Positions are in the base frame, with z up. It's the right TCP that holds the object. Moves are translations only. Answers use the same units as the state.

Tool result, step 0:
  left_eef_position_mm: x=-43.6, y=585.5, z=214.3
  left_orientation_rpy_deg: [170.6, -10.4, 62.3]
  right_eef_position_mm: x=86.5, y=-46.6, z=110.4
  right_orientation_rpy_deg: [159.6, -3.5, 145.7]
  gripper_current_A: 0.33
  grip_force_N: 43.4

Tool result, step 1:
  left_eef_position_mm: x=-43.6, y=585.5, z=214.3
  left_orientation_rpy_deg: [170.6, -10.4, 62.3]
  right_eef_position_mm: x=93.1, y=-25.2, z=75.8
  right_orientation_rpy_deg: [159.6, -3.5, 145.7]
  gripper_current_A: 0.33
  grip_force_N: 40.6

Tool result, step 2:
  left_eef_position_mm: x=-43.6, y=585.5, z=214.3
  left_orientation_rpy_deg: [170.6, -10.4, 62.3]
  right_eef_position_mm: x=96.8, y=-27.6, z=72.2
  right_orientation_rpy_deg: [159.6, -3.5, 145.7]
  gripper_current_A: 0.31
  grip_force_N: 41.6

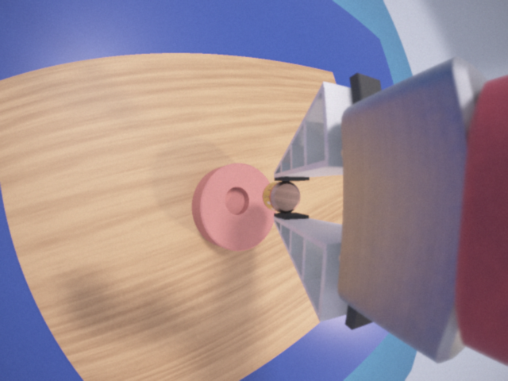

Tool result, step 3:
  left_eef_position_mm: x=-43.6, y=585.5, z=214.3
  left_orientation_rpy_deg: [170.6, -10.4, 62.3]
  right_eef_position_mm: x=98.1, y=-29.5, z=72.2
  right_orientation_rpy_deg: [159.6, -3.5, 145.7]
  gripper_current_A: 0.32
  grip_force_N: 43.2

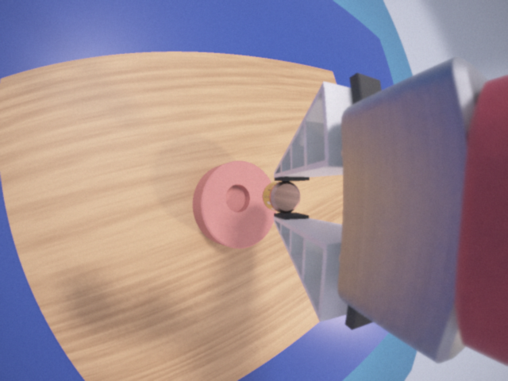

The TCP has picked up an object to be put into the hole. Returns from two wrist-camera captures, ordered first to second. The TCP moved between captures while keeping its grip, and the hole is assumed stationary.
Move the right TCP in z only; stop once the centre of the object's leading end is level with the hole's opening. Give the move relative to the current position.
x=0.0, y=0.0, z=-34.3

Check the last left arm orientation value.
[170.6, -10.4, 62.3]
